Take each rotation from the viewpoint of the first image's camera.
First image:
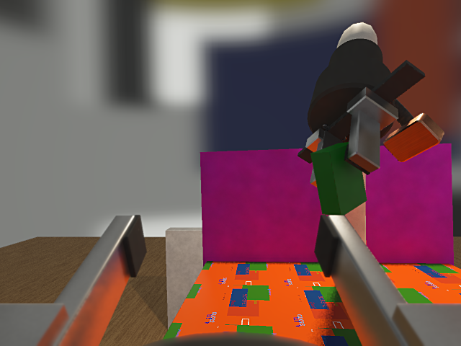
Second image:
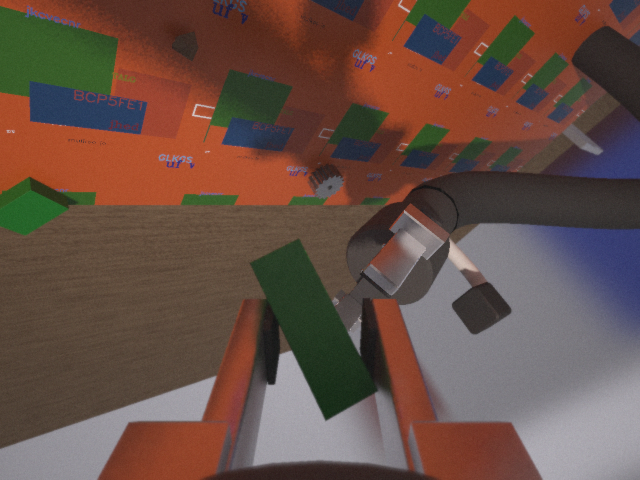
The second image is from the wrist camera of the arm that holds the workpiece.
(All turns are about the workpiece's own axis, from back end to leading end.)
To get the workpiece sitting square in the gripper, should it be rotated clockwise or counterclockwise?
Counterclockwise
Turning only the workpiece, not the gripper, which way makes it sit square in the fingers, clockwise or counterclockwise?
Counterclockwise
